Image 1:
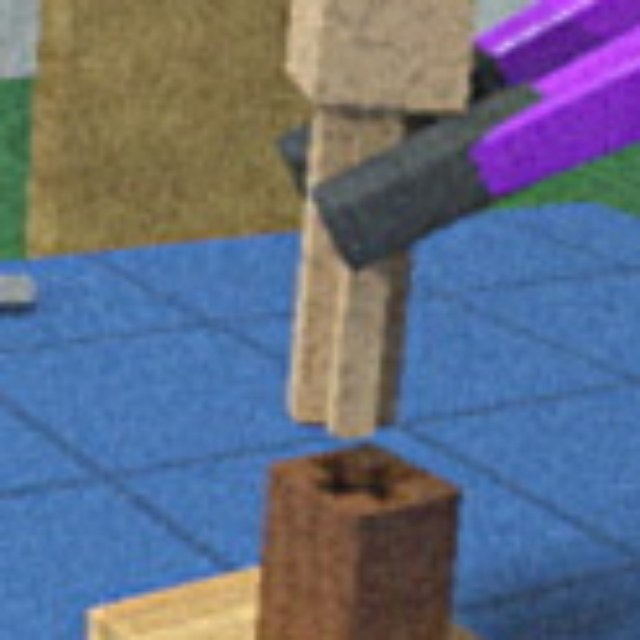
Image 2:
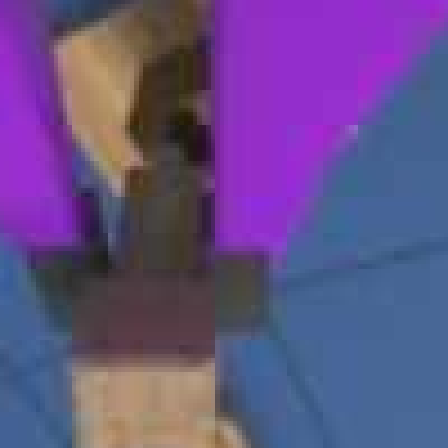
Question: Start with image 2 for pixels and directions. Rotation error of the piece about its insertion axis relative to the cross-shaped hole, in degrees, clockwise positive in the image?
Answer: +28
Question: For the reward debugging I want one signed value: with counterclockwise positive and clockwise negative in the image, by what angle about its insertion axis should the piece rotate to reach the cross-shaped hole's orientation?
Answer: 28°
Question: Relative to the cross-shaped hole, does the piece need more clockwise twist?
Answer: No.
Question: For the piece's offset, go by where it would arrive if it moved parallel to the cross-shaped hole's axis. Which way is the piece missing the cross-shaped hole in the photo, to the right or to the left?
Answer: It's missing it to the left.
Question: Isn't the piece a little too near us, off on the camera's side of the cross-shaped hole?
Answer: No
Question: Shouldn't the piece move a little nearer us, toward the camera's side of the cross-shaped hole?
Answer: Yes
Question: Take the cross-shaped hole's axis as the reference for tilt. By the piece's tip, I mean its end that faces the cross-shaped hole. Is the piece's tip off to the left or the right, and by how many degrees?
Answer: The left, 2°
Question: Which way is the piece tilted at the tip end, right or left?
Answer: Left
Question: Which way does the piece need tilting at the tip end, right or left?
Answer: Right
